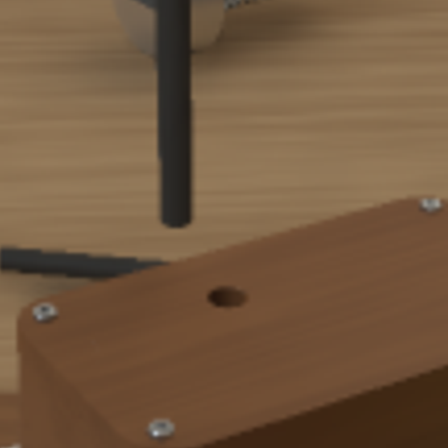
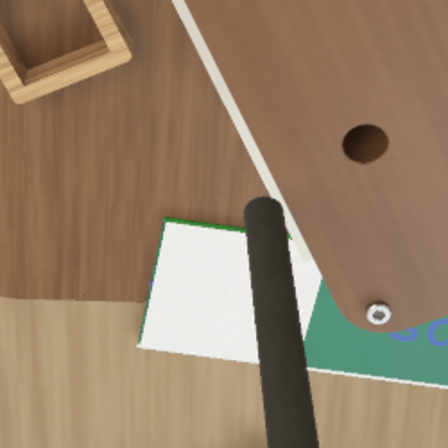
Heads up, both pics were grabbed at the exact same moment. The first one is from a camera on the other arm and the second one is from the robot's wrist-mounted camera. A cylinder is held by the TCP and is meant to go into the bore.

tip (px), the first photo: (176, 221)
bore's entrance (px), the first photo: (227, 297)
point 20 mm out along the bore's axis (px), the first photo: (231, 190)
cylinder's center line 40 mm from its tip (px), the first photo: (172, 5)
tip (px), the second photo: (263, 210)
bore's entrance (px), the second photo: (365, 144)
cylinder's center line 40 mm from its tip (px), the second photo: (292, 436)
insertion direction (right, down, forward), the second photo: [0.00, -0.41, 0.91]
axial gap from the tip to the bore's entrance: 6.4 mm
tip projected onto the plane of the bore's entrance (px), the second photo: (260, 184)
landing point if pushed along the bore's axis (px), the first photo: (176, 253)
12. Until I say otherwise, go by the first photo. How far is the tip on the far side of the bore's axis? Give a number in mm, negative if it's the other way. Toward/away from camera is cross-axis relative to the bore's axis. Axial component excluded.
14.0
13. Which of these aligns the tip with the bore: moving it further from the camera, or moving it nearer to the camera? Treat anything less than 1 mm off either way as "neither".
nearer
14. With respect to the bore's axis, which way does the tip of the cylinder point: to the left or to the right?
right
